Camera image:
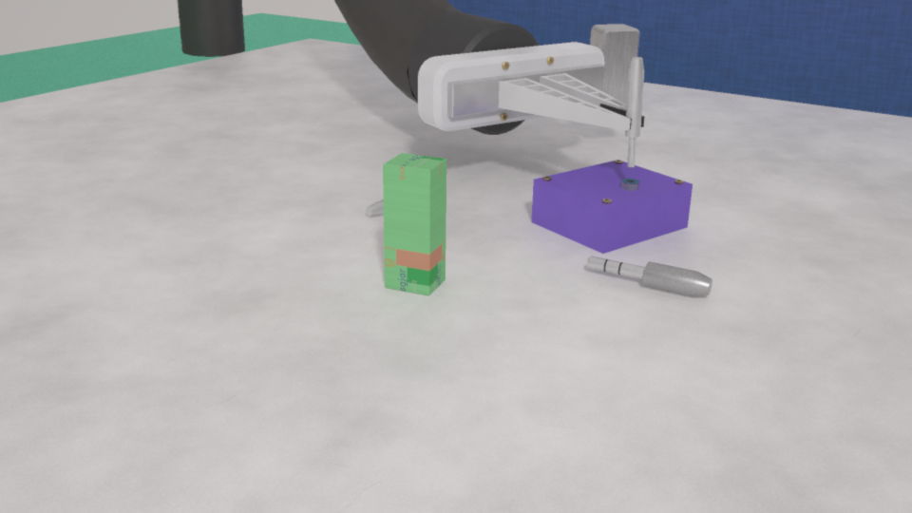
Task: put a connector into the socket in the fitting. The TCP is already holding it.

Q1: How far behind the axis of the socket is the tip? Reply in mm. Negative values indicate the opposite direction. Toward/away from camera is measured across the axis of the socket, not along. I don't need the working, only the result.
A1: -0.3

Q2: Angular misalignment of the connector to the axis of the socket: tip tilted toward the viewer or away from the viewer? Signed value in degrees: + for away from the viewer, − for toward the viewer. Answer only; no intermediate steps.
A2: 2
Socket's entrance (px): (630, 181)
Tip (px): (630, 167)
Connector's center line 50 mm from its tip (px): (636, 76)
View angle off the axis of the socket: 72 deg
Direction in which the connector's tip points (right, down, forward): [0.02, 0.91, 0.41]
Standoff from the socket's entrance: 8.0 mm
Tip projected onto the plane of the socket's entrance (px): (629, 181)
